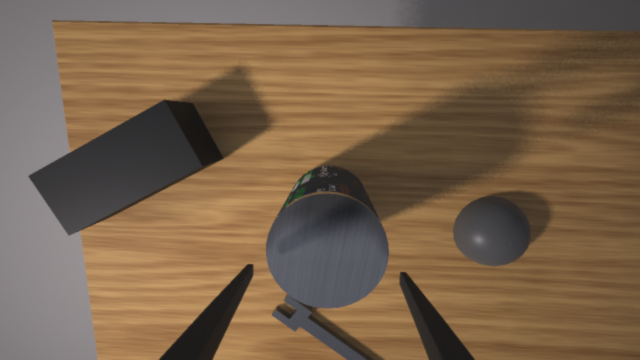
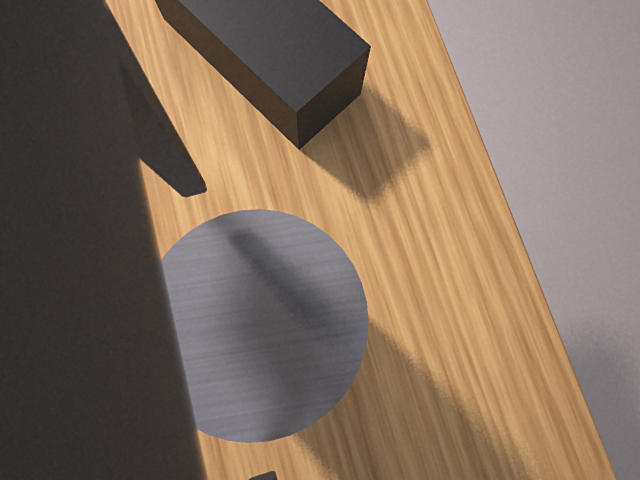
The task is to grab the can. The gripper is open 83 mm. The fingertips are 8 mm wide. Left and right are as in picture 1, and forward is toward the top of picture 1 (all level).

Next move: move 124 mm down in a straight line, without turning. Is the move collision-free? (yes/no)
no
